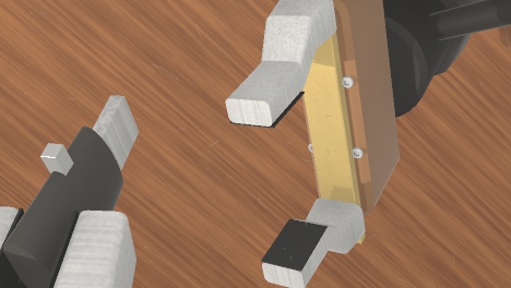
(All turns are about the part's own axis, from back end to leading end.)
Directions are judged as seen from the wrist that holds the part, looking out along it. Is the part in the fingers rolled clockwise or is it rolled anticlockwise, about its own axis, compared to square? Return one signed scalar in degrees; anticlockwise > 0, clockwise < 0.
7

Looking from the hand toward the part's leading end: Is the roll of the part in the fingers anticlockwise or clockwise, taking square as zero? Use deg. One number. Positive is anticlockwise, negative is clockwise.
7

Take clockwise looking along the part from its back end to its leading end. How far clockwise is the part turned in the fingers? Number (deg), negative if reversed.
-7

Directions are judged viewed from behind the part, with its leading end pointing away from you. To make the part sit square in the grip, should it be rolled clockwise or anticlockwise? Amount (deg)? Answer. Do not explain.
clockwise, 7°
